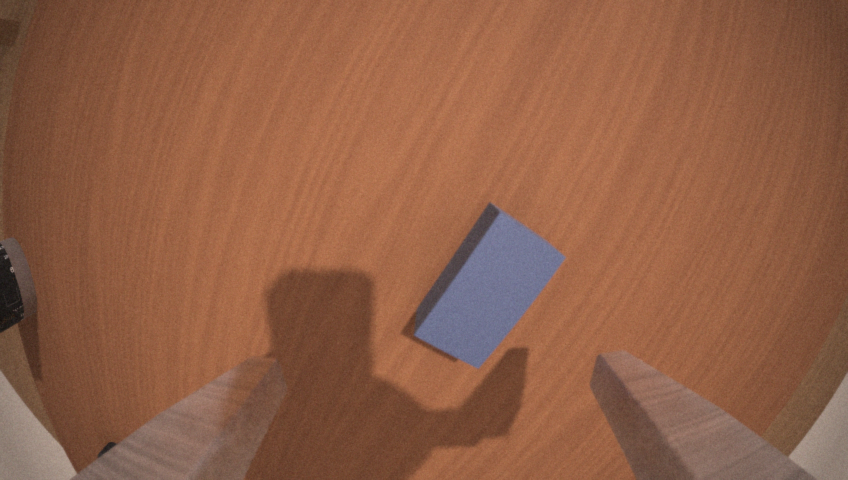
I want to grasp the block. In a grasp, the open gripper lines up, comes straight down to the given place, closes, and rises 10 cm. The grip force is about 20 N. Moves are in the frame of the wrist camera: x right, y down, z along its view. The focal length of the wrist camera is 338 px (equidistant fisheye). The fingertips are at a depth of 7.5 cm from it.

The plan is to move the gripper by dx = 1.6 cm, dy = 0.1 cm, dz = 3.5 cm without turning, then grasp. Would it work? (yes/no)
no

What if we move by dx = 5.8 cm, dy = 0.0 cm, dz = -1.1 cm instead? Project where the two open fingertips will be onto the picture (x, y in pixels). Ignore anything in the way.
(526, 398) and (757, 348)
